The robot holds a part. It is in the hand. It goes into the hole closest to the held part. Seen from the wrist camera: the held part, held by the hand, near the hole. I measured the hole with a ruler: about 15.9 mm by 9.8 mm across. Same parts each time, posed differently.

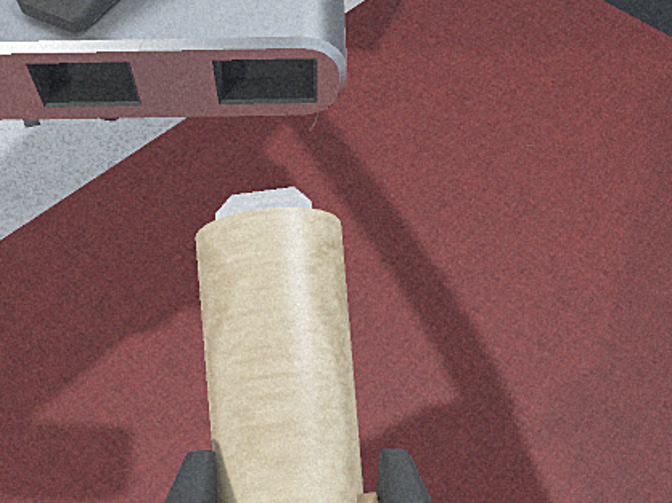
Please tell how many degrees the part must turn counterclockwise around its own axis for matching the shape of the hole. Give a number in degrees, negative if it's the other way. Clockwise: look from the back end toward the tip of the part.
-6

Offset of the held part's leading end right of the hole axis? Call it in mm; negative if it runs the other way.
0.2
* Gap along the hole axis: 25.8 mm

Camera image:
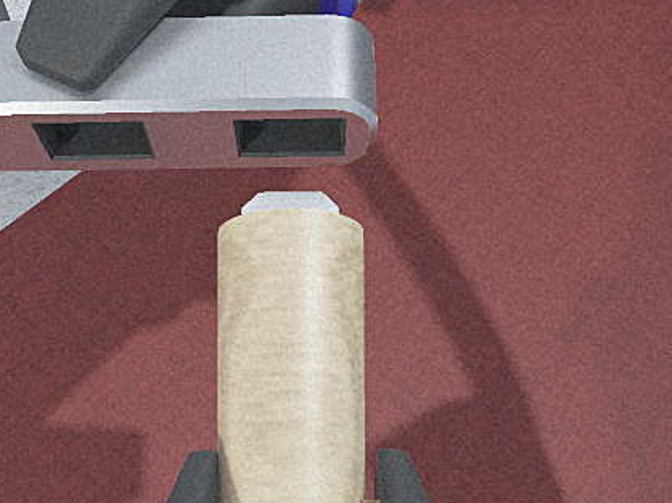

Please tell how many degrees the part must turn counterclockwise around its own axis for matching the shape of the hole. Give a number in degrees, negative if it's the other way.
0

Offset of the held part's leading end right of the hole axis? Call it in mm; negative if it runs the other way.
0.0
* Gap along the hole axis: 10.8 mm

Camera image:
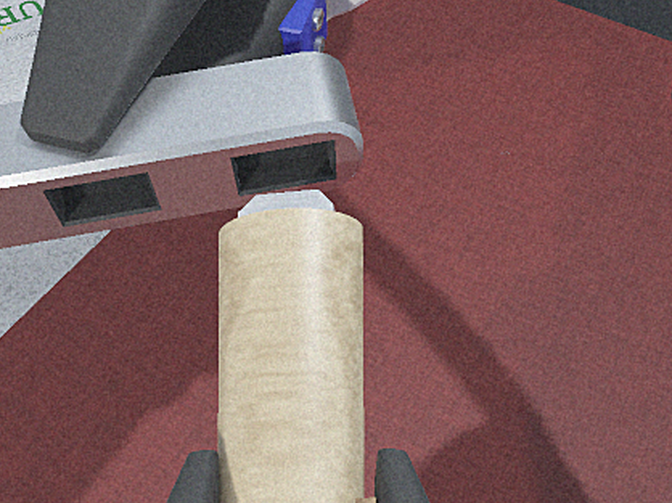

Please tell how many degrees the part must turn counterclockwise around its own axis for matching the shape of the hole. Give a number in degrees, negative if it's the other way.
-8

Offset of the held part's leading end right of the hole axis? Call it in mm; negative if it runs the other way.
-0.2
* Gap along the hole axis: 12.1 mm
